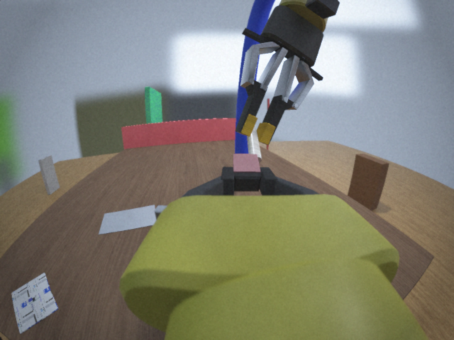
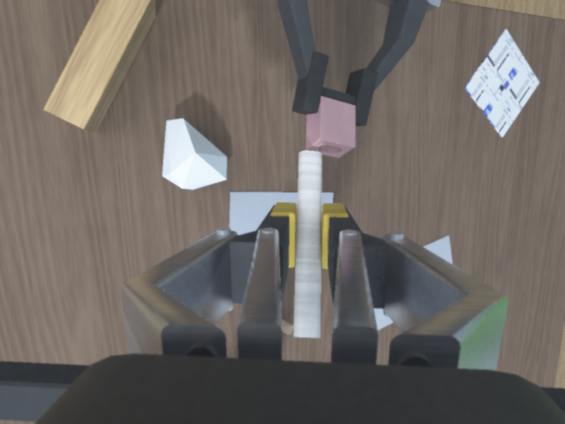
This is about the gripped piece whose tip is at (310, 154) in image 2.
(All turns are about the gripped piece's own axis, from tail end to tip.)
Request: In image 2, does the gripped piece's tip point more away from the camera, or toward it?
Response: Away
